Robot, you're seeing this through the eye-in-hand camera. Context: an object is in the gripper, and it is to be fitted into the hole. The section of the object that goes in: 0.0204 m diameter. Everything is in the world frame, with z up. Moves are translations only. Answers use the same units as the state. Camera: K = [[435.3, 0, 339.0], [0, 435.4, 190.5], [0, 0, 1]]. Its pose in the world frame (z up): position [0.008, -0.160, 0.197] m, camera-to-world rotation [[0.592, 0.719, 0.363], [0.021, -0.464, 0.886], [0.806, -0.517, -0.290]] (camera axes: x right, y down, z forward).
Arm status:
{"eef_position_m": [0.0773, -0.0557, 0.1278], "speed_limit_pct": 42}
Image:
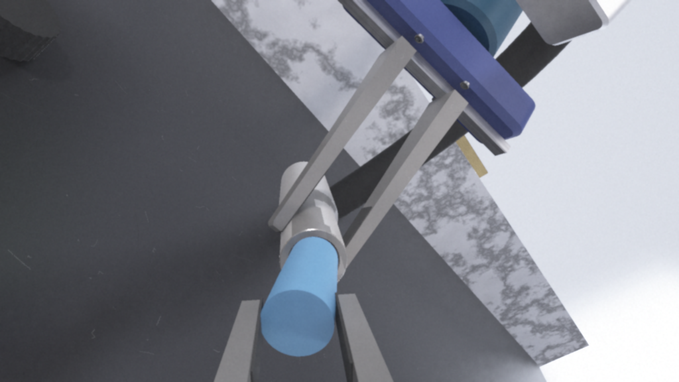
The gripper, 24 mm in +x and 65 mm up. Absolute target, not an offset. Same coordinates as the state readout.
[0.1013, -0.0557, 0.1928]
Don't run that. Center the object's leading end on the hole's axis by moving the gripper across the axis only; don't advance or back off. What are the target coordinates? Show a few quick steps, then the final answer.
Now at [0.0773, -0.0557, 0.1278]
Move by [0.0018, -0.0005, -0.0013]
x: 0.0773 + 0.0018 = 0.0791
y: -0.0557 - 0.0005 = -0.0562
z: 0.1278 - 0.0013 = 0.1265
Answer: [0.0791, -0.0562, 0.1265]
